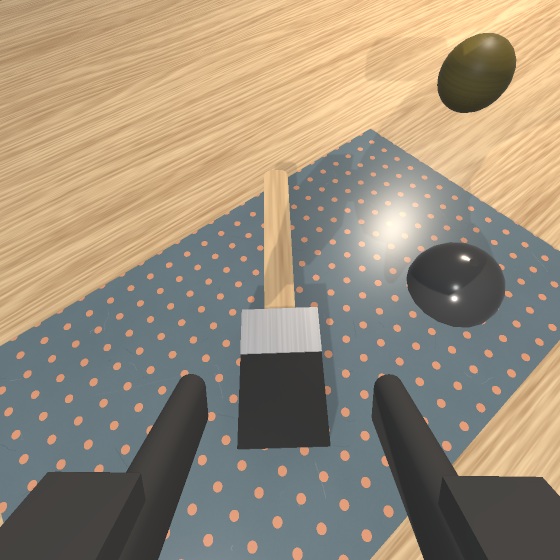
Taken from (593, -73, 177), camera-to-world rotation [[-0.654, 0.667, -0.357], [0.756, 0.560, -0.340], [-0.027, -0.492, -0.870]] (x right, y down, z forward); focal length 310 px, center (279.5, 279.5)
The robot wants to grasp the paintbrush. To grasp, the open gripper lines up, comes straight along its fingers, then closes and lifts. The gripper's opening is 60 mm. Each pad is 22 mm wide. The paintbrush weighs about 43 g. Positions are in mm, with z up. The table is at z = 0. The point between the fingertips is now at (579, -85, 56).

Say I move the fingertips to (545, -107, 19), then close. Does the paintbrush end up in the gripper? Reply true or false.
false

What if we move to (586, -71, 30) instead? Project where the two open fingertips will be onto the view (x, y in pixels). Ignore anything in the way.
(233, 442) and (376, 443)

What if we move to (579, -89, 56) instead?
(201, 390) and (361, 390)

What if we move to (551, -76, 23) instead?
(277, 374) and (402, 374)

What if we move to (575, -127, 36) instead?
(165, 336) and (290, 335)
